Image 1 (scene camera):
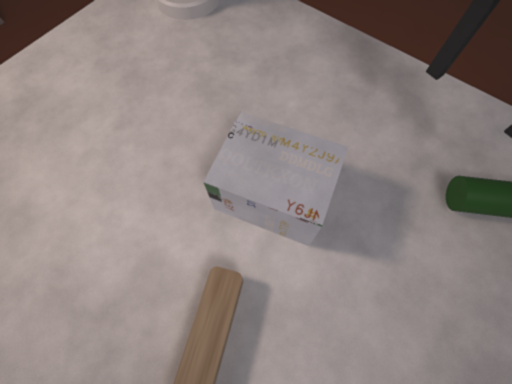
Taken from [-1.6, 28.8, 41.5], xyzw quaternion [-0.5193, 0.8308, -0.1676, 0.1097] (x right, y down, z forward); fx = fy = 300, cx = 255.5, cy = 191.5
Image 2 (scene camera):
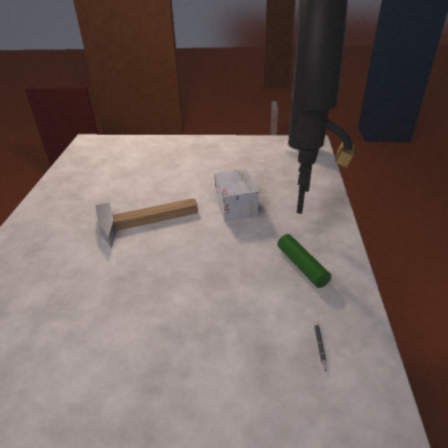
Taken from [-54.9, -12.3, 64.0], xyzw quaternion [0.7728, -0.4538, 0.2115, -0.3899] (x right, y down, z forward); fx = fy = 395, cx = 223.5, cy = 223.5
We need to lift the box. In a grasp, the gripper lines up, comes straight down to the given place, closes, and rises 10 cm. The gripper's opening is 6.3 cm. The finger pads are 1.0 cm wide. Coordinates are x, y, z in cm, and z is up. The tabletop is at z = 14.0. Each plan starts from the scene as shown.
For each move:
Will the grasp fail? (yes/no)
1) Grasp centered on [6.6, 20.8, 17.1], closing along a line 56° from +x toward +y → yes
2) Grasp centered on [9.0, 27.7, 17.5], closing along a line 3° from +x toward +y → yes
